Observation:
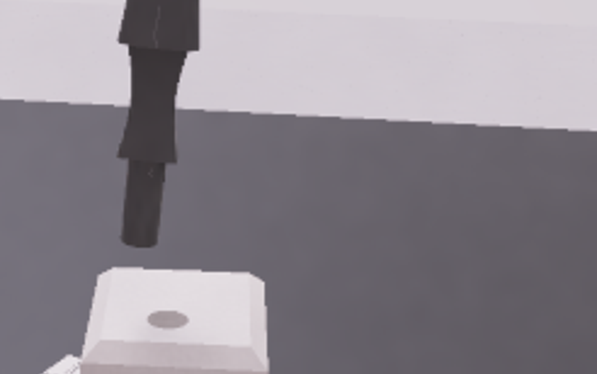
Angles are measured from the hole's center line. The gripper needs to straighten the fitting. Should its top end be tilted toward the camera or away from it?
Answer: toward

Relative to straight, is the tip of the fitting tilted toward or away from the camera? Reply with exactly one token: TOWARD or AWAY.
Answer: TOWARD

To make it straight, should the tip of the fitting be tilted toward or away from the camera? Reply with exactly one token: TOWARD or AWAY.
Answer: AWAY

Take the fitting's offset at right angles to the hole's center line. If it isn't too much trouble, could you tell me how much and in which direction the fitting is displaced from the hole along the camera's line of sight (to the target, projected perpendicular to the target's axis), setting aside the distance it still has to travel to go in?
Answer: 1.7 mm away from the camera

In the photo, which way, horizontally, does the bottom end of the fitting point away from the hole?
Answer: Left

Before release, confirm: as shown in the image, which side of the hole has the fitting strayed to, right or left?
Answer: Left

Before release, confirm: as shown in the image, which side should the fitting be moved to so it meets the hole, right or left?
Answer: Right
